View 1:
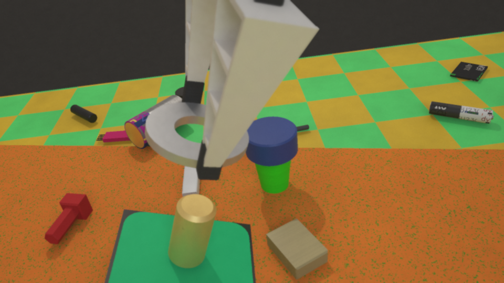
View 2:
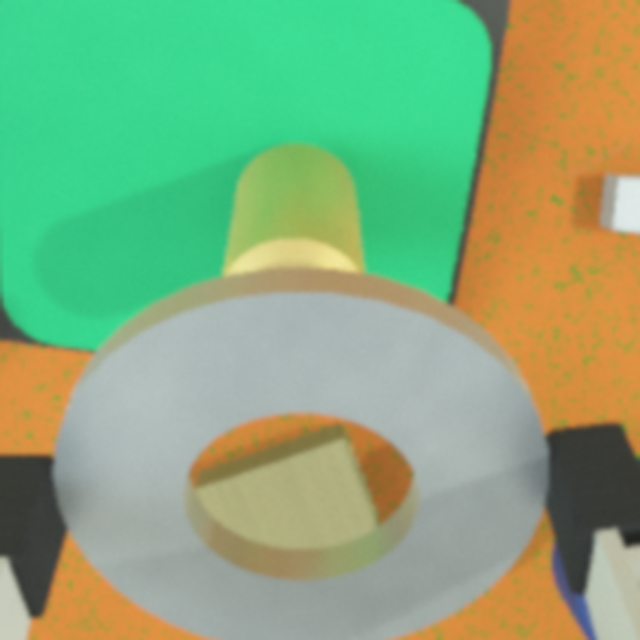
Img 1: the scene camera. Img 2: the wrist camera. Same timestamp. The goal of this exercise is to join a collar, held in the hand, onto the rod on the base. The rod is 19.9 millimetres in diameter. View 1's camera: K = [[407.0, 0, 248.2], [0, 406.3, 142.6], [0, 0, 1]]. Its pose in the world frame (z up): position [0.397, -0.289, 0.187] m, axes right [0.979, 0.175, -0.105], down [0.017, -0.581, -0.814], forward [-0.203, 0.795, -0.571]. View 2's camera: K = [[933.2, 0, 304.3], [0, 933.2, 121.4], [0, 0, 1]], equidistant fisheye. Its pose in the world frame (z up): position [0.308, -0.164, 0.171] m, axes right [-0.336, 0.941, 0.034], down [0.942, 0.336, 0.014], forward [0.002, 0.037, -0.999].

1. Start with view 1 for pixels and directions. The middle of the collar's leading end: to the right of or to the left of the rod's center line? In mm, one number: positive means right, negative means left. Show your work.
Leading end at (197, 137), rod at (197, 205)
Gap along the axis ≈ 39.4 mm
Pushed straight on, it lands at (184, 202)
Its miss has a component of 13.6 px left
Scale that way ≈ 2.05 px/mm
Offset = 13.6 / 2.05 = 6.6 mm
Final answer: -6.6
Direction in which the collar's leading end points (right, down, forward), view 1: [-0.23, 0.81, 0.54]
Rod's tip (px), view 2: (293, 311)
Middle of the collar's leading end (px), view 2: (301, 472)
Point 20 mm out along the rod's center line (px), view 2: (291, 403)
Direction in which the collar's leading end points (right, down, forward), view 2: [0.00, -0.34, 0.94]
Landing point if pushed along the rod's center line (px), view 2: (302, 268)

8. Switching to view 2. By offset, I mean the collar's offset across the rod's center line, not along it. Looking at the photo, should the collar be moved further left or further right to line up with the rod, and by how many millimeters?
Further left, 1.1 mm

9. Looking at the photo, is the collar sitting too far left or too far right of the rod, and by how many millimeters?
Too far right, 1.1 mm
